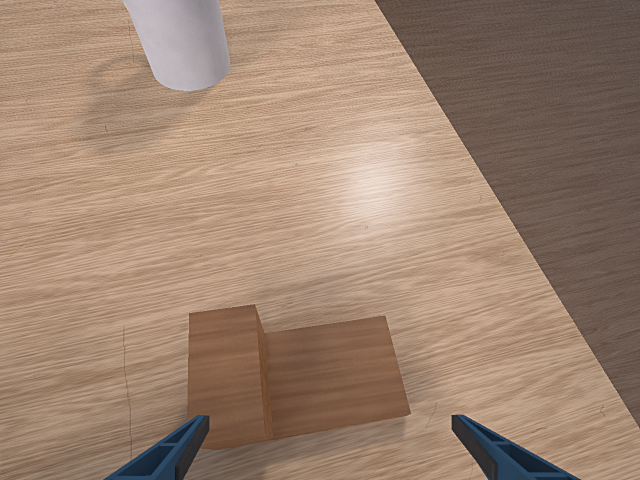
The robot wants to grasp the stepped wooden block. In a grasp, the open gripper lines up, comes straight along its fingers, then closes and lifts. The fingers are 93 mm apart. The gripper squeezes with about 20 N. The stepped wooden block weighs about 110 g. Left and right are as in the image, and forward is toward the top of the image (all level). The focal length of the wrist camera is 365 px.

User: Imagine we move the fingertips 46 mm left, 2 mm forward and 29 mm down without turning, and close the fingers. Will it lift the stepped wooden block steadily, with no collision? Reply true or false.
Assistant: true

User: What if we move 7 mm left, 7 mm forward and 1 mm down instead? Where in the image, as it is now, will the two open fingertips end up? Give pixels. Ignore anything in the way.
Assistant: (194, 402) and (428, 401)

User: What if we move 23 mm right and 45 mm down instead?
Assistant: (278, 430) and (465, 429)

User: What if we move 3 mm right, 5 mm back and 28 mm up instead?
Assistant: (197, 433) and (493, 432)

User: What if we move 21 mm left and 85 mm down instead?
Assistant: (205, 434) and (365, 433)
